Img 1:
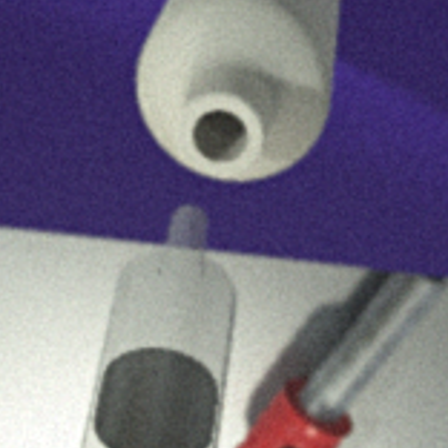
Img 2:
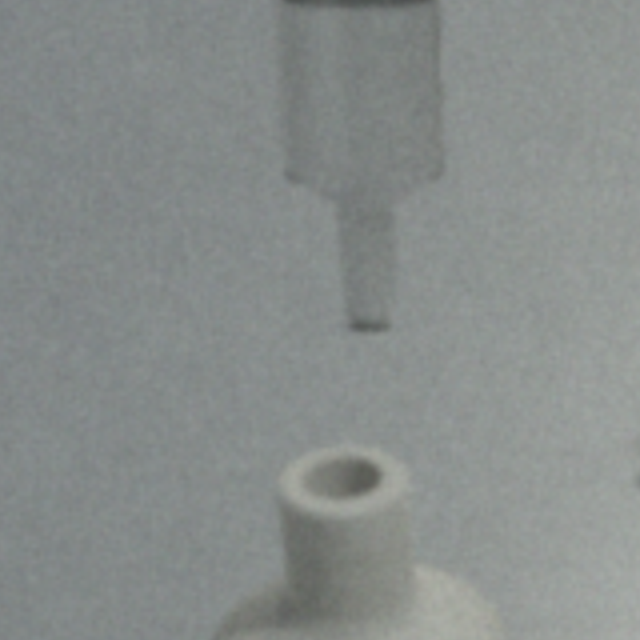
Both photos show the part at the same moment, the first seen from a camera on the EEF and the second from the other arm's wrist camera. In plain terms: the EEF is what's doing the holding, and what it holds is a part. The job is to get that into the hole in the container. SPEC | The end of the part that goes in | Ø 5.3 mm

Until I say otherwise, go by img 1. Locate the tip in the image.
[190, 218]
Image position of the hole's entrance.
[220, 136]
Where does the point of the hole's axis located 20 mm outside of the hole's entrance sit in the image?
[203, 194]
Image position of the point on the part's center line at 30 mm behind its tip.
[160, 390]
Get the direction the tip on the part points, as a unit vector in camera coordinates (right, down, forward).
[0.02, -0.72, 0.70]
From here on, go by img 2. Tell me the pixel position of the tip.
[369, 326]
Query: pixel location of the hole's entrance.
[342, 478]
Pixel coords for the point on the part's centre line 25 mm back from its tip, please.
[359, 53]
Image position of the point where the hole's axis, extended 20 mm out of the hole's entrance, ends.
[324, 287]
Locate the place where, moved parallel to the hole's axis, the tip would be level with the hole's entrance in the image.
[379, 440]
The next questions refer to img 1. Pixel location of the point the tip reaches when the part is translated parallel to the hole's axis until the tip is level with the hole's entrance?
[201, 181]
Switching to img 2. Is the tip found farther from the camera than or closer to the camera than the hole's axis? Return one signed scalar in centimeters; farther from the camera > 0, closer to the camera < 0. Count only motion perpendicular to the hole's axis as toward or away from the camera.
0.60
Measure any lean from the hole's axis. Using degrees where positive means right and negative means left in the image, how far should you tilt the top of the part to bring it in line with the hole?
-2°
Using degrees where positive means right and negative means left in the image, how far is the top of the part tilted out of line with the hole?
2°
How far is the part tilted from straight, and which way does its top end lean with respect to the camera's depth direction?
15 degrees, top end away from the camera
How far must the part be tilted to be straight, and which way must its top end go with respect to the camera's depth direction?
15 degrees, top end toward the camera
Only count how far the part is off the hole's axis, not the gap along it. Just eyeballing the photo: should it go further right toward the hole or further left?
It should go further left.
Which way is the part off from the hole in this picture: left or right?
right
